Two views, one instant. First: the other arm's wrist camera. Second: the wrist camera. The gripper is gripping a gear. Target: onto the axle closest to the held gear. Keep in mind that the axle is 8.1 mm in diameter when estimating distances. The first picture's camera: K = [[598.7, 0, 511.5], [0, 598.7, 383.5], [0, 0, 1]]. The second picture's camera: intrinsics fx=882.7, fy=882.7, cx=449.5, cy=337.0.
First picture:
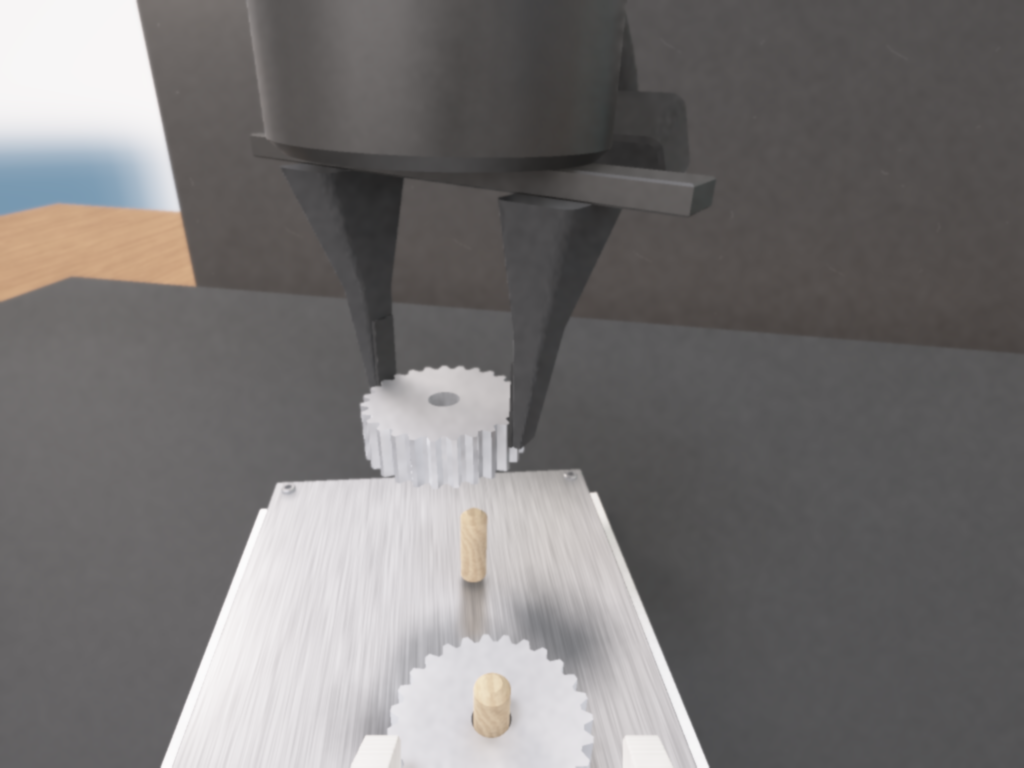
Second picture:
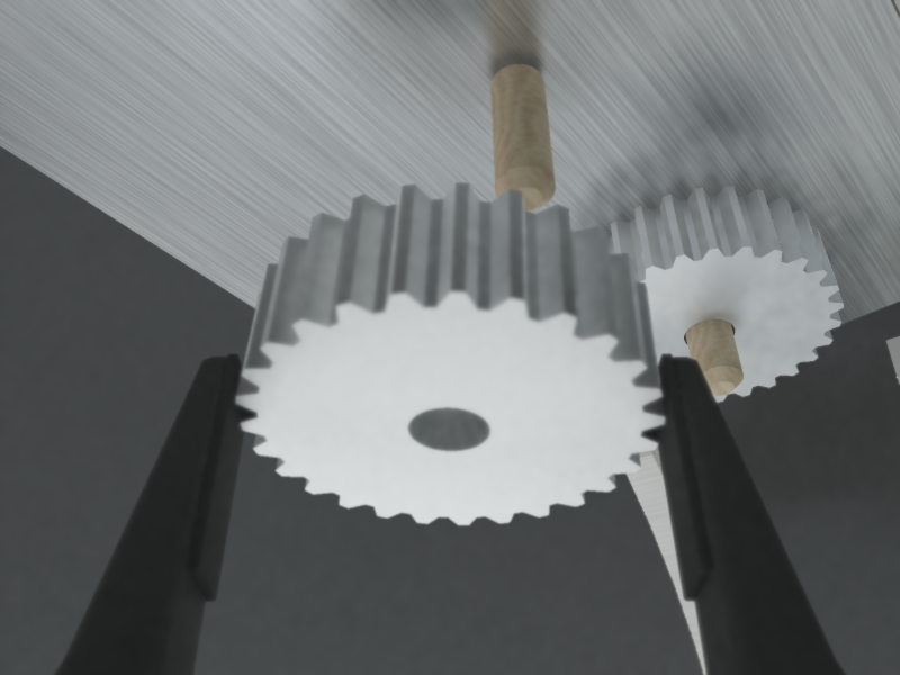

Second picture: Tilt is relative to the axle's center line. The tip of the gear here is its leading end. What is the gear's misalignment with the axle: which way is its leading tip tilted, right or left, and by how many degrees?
Right, 2 degrees
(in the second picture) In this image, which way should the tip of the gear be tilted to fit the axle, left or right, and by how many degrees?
Left, 2 degrees
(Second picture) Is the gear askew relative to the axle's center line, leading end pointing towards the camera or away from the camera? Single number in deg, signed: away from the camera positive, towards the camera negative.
0
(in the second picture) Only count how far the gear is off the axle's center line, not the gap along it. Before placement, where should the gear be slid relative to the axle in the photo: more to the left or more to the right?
It should be slid more to the right.
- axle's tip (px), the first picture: [474, 512]
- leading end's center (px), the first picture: [446, 442]
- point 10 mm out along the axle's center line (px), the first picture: [474, 485]
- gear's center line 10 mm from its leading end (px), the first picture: [444, 412]
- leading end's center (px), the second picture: [453, 328]
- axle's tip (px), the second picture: [526, 199]
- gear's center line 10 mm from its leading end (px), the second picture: [450, 398]
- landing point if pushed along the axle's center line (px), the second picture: [453, 202]
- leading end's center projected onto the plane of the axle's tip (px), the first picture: [447, 501]
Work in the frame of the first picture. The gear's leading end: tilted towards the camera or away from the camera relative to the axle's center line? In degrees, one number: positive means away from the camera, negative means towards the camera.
-1
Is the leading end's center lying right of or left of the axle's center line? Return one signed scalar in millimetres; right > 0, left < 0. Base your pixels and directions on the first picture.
-8
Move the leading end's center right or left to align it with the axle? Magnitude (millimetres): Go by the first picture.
right, 8 mm
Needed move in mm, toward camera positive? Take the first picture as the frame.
5 mm
